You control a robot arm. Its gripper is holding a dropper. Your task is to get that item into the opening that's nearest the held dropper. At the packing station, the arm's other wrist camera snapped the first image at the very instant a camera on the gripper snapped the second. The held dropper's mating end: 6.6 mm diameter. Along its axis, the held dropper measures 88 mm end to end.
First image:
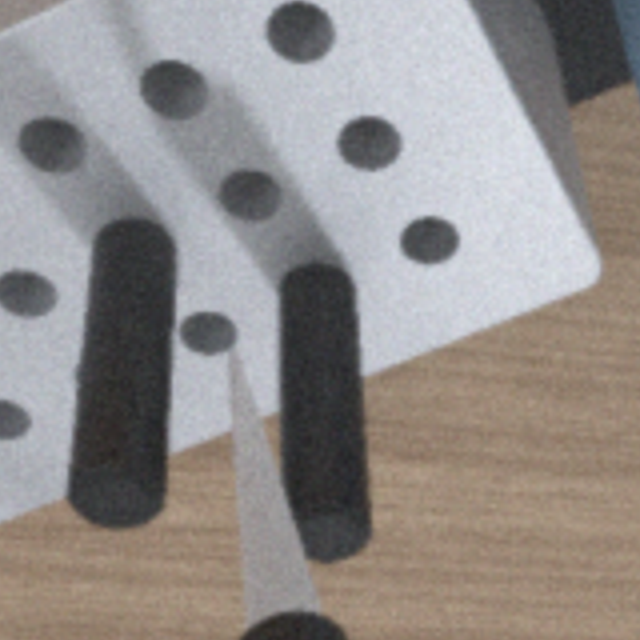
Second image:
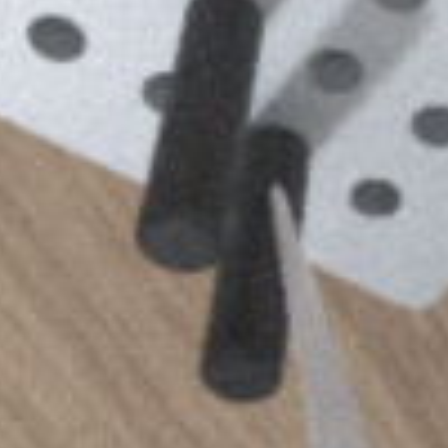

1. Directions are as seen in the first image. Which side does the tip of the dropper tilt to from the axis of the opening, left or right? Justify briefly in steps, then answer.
Tip at (233, 356)
30 mm back along its center line: (265, 518)
If it were straight, that would be at (230, 578)
The difference has a component of 33.6 px right
At about 11.34 px/mm, that's 33.6 / 11.34 = 3.0 mm
Its back end leans asin(3.0 / 30) = 6° that way, so its tip points left
Answer: Left
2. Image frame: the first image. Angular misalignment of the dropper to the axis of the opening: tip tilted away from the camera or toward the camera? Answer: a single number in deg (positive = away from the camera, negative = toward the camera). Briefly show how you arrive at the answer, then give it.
If it were straight, the dropper would be seen about 42° from end-on
It's seen about 29° from end-on
Its back end leans 42 - 29 = 13° toward the camera, so its tip points away from the camera
Answer: 13
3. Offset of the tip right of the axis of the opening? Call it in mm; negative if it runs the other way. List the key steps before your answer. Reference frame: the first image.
Tip at (233, 356), opening at (250, 195)
Gap along the axis ≈ 21.0 mm
Pushed straight in, it lands at (235, 230)
Its miss has a component of 15.3 px left
Scale that way ≈ 9.21 px/mm
Offset = 15.3 / 9.21 = 1.7 mm
Answer: -1.7
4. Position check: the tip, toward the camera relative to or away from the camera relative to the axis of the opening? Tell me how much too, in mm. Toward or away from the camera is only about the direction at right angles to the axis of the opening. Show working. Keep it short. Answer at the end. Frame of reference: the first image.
The first image: tip at (233, 356), opening at (250, 195)
The second image: tip at (276, 190), opening at (335, 71)
Let g be the gap along the axis, d the offset away from the first image's camera, and s the offset to the right in the first image
s ≈ -1.7 mm
In the first image it looks 16.3 mm out along the axis: 0.59 g + 0.8 d + 0.01 s = 16.3
In the second image it looks -4.9 mm across the axis (right is positive): -0.84 d + 0.55 s = -4.9
Solving: g = 21.3 mm, d = 4.7 mm
Answer: Away, 4.7 mm
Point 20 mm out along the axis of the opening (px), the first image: (250, 315)
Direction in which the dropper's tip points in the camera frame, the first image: [-0.27, -0.60, 0.76]
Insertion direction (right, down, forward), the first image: [-0.14, -0.77, 0.62]
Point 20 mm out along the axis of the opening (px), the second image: (321, 182)
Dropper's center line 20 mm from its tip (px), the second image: (306, 314)
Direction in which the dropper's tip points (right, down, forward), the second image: [-0.26, -0.71, 0.66]
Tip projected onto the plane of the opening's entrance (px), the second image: (293, 74)
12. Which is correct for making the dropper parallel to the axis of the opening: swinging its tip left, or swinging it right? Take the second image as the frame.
Right
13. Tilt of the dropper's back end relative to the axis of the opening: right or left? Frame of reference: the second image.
Right
